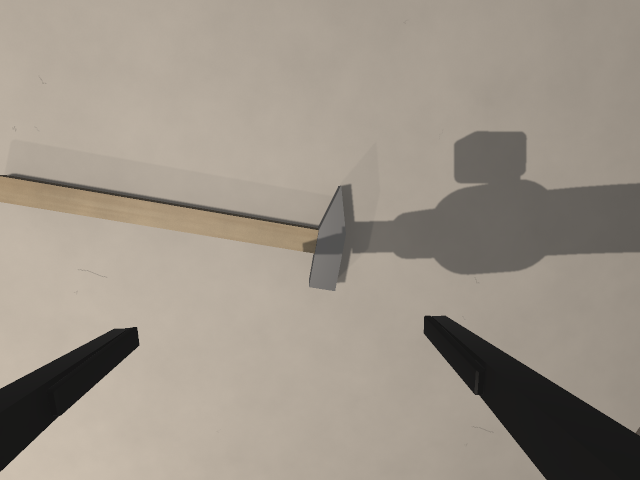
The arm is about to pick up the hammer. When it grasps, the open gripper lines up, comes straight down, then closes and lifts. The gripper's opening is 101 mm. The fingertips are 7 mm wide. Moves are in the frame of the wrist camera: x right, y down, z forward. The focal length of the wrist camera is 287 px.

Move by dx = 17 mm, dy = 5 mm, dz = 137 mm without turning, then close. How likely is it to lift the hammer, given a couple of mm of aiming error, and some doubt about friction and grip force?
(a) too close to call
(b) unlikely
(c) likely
a

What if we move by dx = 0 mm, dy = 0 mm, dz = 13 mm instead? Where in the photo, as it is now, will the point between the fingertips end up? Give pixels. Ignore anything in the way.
[287, 320]

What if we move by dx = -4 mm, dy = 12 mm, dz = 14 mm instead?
[278, 347]

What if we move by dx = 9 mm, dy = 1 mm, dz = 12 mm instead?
[309, 321]

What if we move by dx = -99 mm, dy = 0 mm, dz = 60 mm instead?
[123, 296]
